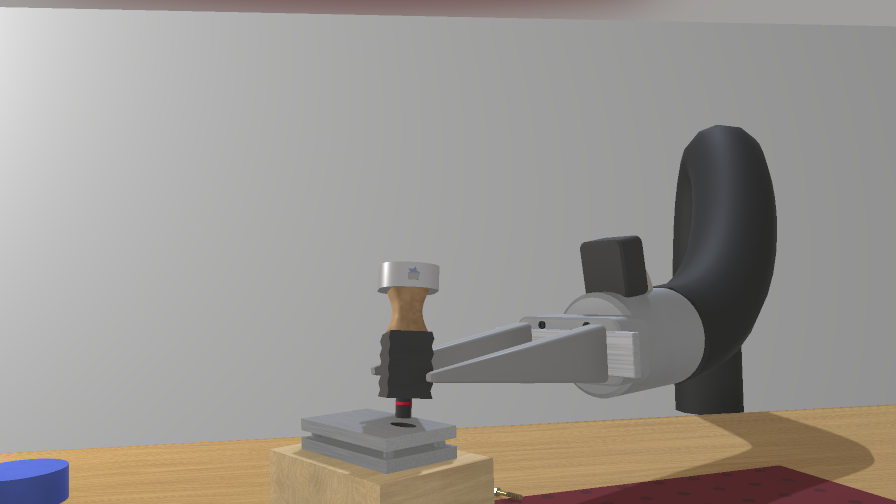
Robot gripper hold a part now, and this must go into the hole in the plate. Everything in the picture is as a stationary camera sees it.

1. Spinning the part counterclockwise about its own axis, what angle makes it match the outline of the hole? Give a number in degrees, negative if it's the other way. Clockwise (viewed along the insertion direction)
29
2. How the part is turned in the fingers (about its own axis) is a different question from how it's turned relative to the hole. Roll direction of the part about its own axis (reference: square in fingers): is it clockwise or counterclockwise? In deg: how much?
clockwise, 29°
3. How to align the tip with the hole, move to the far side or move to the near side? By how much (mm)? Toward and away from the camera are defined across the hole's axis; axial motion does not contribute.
Hard to tell from this view: probably between 7.0 mm to the near side and 4.0 mm to the far side. I'd look again from closer, or from another side.
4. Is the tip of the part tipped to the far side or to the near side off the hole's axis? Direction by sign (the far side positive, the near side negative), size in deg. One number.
-7
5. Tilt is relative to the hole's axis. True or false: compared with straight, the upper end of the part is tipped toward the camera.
False
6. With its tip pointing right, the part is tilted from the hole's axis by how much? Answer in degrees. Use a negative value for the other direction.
-4
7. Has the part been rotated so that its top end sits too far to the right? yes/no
yes
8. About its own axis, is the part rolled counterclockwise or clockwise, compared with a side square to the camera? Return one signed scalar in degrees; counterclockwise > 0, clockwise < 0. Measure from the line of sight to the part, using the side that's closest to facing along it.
8
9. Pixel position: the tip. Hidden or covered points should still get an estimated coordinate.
(403, 417)
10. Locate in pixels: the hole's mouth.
(403, 424)
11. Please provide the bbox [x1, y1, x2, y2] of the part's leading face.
[395, 416, 410, 418]
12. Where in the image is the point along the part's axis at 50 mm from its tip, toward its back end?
(406, 312)
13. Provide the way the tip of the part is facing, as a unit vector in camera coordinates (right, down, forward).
[-0.03, 0.98, -0.18]
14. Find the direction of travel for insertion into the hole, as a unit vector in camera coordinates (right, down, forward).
[0.03, 1.00, -0.04]
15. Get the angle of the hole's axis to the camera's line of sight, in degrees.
80°
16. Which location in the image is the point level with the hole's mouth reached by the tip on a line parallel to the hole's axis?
(403, 423)
